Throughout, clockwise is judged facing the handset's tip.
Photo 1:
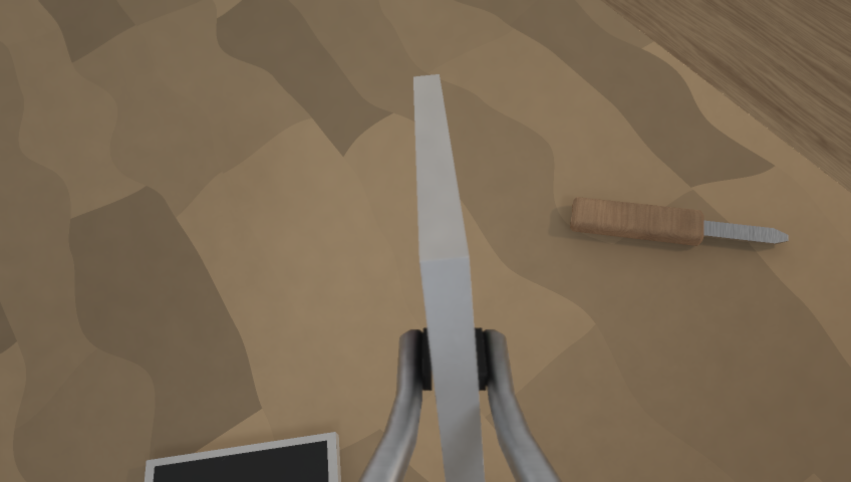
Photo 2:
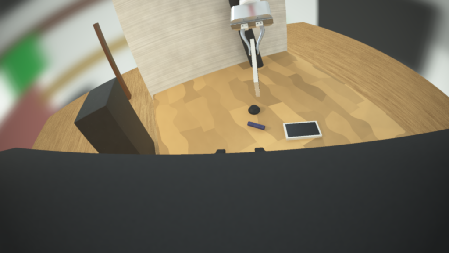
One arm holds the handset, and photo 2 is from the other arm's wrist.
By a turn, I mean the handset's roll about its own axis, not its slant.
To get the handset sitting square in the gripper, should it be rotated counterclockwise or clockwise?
Counterclockwise

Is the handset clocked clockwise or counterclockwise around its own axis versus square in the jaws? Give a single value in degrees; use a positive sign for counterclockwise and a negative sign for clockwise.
-5
